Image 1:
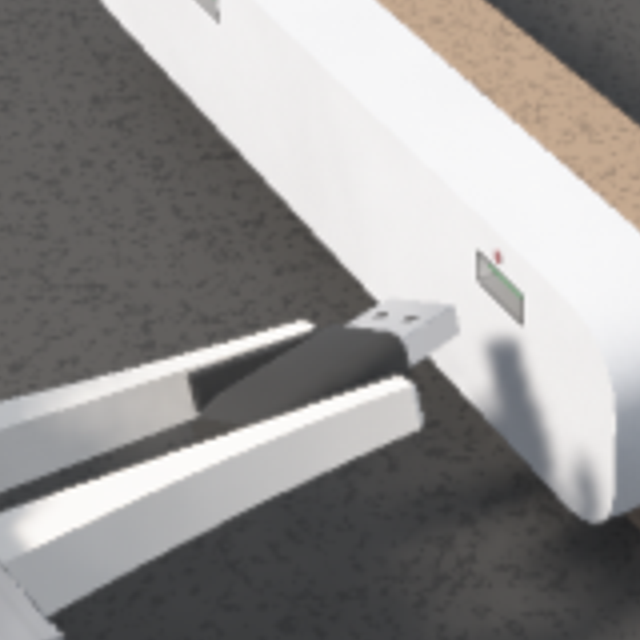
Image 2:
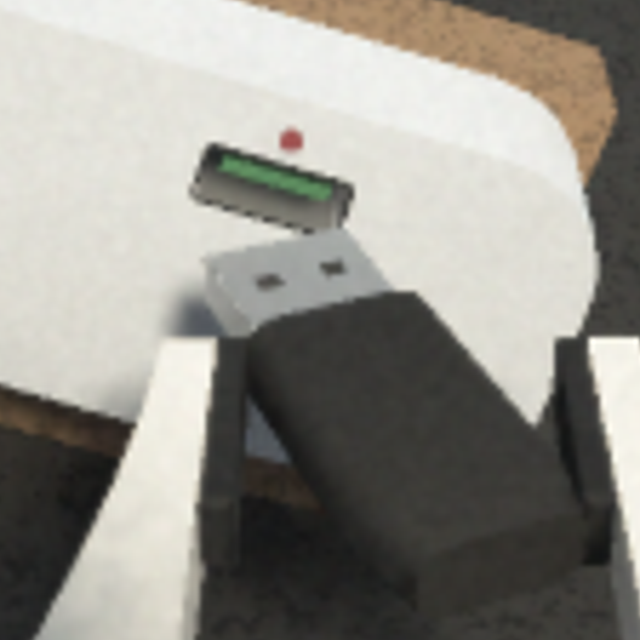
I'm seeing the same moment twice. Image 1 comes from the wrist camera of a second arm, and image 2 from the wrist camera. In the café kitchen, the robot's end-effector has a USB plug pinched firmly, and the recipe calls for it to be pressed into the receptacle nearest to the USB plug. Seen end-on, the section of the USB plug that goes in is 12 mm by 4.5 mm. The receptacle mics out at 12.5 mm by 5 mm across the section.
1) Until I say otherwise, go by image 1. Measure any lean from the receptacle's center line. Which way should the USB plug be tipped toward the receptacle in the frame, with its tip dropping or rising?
dropping

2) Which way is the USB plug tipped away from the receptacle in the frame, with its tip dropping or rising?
rising

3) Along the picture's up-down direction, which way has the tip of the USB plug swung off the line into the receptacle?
Upward

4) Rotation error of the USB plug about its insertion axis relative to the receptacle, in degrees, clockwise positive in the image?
-18

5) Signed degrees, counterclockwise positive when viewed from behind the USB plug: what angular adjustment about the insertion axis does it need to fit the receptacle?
-18

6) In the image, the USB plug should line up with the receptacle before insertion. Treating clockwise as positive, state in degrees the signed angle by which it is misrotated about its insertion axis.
-18°

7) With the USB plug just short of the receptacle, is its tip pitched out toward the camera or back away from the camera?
Back away from the camera

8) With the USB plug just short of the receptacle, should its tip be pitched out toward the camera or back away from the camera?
Out toward the camera
